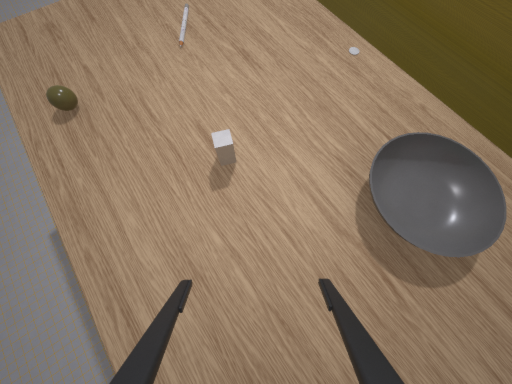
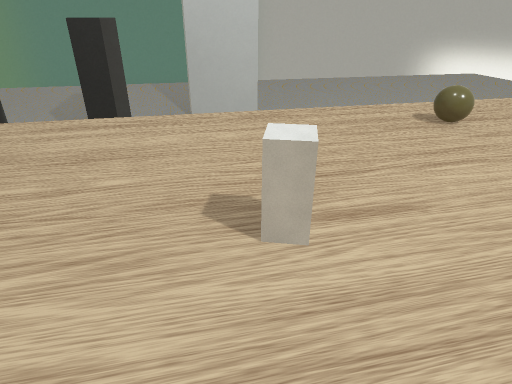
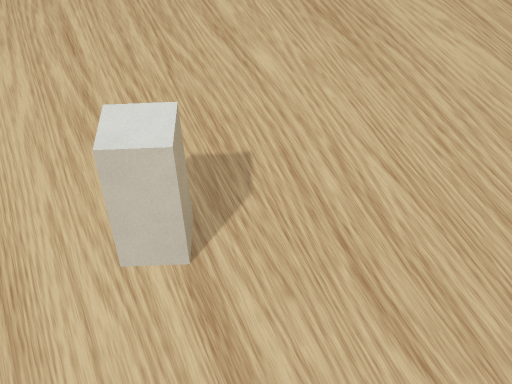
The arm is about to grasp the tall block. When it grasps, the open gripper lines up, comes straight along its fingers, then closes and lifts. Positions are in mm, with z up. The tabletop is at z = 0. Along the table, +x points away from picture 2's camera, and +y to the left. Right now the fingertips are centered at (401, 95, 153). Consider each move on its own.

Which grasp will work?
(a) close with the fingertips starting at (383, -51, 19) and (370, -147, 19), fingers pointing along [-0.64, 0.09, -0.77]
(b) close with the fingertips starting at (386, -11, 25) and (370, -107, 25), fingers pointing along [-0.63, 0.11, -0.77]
(a)
